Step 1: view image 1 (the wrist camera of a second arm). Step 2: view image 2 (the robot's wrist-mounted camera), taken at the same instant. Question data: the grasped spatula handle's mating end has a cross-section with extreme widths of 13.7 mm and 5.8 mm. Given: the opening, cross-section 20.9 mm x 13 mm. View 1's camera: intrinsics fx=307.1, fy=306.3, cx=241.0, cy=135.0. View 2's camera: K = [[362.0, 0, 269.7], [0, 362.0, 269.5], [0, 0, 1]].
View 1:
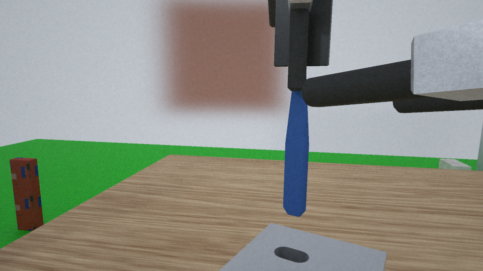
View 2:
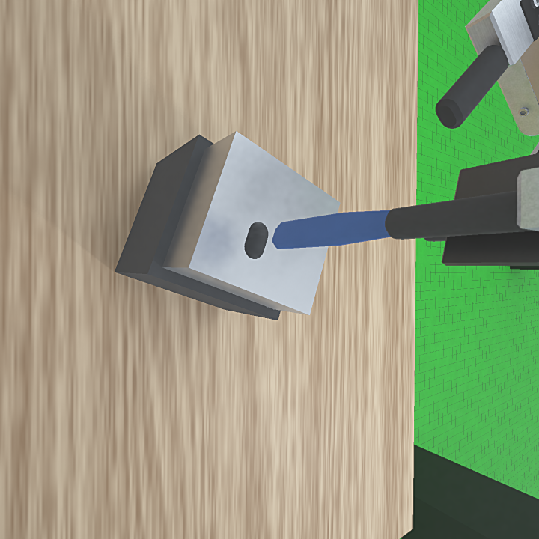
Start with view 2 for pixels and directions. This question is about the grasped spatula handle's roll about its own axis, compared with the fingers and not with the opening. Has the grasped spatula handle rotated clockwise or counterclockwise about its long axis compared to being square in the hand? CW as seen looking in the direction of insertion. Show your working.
Across its leading end, its midline runs from [274, 243] to [278, 228]
Square in the fingers, that would run from [276, 244] to [276, 227]
So it's rolled about 21° clockwise
Answer: clockwise
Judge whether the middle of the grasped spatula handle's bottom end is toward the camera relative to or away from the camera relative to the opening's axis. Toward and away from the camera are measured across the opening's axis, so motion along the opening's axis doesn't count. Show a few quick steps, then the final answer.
View 2: leading end at [276, 236], opening at [256, 240]
View 1: leading end at [294, 214], opening at [291, 254]
Let g be the gap along the axis, d the offset away from view 2's camera, and s the offset downward in view 2
s ≈ -1.2 mm
In view 2 it looks 9.7 mm out along the axis: 0.56 g + 0.83 d = 9.7
In view 1 it looks 22.0 mm out along the axis: 0.86 g - 0.5 d - 0.07 s = 22.0
Solving: g = 23.2 mm, d = -4.0 mm
Answer: toward
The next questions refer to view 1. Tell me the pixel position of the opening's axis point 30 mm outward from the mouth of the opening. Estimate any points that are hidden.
[293, 206]
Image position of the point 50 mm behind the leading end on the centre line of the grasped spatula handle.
[297, 130]
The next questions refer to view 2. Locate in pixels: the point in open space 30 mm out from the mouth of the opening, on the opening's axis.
[291, 236]
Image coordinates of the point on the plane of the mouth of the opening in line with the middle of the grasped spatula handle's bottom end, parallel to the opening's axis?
[250, 238]
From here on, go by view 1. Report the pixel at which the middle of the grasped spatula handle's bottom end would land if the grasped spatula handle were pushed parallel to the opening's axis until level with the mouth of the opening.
[292, 250]
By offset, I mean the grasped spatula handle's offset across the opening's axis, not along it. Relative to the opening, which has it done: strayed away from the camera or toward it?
away
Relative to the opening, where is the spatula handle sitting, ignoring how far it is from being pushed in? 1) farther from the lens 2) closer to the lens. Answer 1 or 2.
1
